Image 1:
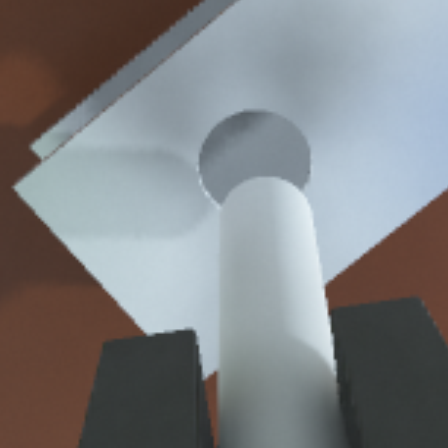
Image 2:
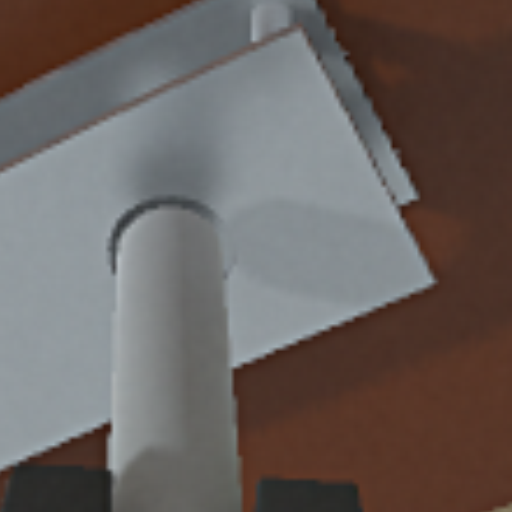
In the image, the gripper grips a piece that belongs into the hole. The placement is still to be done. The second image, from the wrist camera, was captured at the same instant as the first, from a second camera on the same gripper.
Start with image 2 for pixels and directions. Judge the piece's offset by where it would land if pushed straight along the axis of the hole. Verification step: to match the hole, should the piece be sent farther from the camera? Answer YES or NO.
YES

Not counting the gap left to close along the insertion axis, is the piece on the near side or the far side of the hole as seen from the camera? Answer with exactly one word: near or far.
near

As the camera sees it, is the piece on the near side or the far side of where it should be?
the near side

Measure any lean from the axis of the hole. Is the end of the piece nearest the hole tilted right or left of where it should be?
left

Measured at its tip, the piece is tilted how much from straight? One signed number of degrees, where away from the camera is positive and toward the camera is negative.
+3°

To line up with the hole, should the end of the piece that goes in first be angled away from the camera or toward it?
toward
